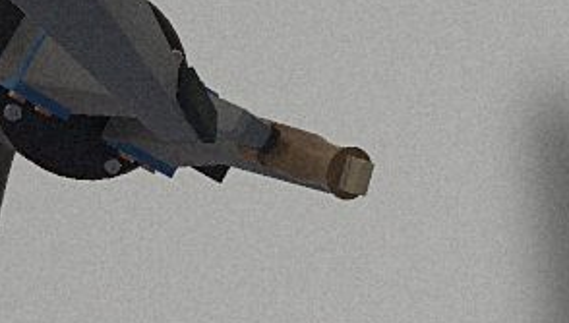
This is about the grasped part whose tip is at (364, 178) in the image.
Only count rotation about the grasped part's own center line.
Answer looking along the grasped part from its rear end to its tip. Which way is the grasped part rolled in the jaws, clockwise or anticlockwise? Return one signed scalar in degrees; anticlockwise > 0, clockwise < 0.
-16
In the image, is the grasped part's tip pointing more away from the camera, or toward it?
toward
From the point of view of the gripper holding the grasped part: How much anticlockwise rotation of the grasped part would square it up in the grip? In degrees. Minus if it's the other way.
+16
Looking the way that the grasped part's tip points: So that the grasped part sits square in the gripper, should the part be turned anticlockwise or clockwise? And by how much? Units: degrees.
16° anticlockwise
